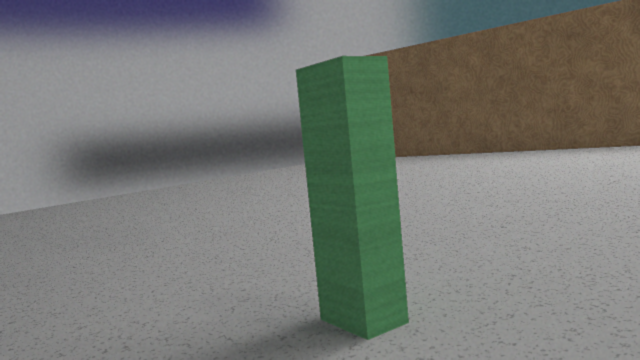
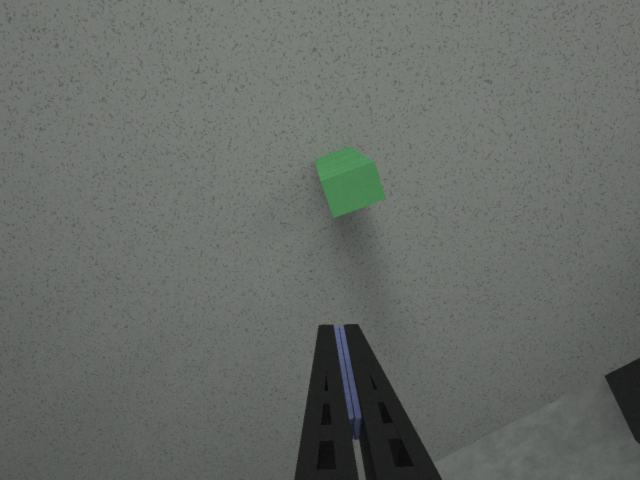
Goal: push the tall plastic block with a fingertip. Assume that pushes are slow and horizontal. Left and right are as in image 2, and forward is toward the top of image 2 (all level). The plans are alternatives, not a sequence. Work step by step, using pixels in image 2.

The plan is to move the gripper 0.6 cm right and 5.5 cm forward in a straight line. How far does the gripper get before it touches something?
Path of the gripper's tip: (338, 333) to (367, 132)
Height above the table: 17.7 cm to 17.7 cm
Nothing is in the way.
Answer: All the way

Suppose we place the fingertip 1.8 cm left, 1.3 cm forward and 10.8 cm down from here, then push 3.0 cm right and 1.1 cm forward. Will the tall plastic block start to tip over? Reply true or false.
Center of mass: (343, 175)
Path: (287, 203) to (341, 183)
The push is 6.9 cm up, and the edge of the base is 1.4 cm past the center of mass.
Tipping takes table friction over about 0.2, and most tables have more.
Answer: true
